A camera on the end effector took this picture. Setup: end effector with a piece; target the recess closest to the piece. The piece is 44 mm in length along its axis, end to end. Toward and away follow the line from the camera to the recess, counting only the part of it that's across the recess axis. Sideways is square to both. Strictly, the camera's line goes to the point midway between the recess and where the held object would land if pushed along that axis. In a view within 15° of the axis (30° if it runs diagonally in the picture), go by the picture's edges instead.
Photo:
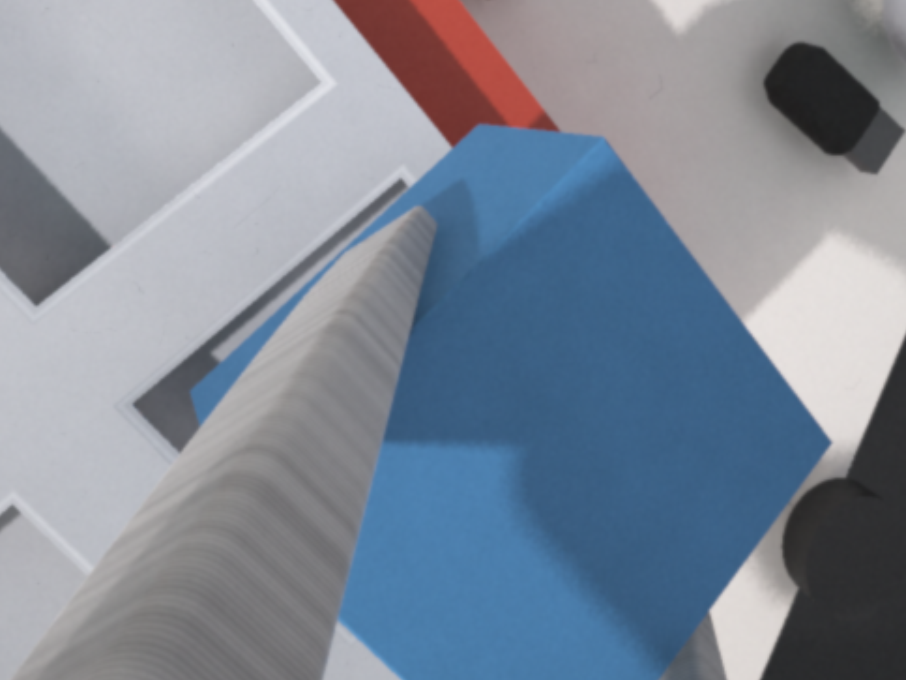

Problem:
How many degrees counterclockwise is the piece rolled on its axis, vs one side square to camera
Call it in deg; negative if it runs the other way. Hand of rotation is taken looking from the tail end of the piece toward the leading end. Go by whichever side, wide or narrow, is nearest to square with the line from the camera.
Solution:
-8
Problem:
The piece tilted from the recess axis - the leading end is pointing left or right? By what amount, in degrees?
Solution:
left, 8°
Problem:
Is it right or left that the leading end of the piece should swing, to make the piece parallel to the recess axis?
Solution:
right
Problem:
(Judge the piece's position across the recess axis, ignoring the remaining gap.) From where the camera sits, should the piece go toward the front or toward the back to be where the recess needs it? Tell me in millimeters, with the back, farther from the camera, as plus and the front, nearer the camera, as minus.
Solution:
+7 mm
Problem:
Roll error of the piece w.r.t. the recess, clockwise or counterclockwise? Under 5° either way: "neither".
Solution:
neither
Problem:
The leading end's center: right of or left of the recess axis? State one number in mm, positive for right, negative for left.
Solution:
+15
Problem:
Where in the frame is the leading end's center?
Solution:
x=457, y=374
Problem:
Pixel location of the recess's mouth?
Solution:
x=377, y=403
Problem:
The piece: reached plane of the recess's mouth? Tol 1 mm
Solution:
no
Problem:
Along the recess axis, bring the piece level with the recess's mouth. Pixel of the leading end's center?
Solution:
x=430, y=332
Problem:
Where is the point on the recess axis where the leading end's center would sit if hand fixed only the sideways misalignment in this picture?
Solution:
x=396, y=457
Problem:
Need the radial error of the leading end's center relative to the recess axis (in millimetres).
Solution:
16 mm
